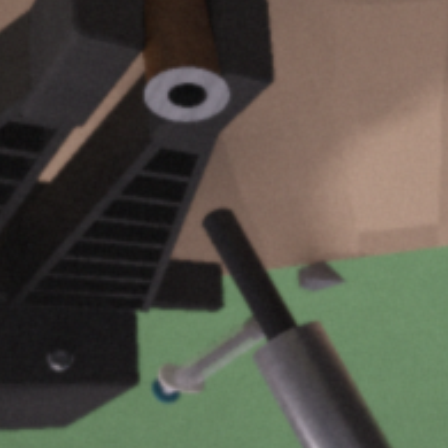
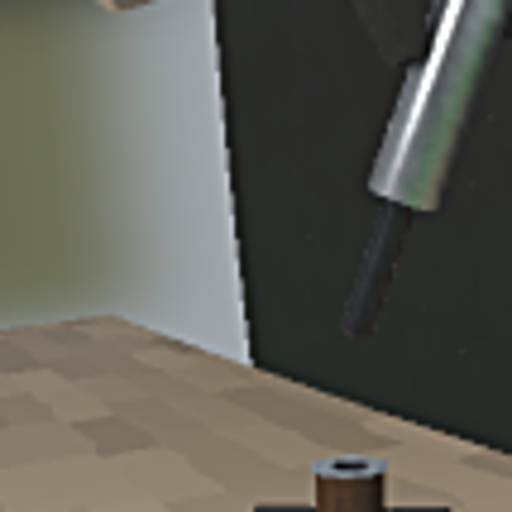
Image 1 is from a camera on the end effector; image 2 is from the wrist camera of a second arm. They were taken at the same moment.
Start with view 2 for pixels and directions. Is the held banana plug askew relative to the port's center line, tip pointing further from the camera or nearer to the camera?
Further

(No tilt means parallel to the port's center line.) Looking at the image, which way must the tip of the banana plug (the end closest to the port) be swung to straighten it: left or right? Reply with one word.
right

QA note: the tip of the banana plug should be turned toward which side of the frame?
Right

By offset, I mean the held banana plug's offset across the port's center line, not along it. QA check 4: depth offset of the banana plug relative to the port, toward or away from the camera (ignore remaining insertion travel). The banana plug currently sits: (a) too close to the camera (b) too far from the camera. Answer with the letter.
a

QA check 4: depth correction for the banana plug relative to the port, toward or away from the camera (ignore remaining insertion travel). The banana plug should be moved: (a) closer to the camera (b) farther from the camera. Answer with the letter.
b

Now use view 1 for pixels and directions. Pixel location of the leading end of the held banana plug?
(215, 213)

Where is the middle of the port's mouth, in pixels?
(187, 95)

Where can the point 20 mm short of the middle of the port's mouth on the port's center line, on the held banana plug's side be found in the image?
(212, 224)

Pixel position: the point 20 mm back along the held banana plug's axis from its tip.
(294, 354)

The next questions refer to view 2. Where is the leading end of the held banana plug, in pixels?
(354, 334)

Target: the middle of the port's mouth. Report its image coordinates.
(349, 466)

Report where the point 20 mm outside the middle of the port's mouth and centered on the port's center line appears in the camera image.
(344, 310)

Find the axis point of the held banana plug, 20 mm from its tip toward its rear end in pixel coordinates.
(408, 182)

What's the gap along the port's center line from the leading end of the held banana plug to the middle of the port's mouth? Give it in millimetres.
17.2 mm

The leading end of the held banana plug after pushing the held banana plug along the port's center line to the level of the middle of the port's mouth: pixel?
(359, 469)

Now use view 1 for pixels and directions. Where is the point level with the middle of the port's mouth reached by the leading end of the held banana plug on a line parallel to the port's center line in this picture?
(193, 105)

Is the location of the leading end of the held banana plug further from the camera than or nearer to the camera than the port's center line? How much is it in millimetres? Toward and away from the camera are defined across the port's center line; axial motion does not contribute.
Further, 2.0 mm

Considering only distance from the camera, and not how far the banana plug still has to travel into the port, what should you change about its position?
Move it closer to the camera

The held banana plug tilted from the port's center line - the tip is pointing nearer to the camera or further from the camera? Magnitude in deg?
Nearer, 12°

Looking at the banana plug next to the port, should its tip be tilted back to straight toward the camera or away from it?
Its tip should be tilted back away from the camera.
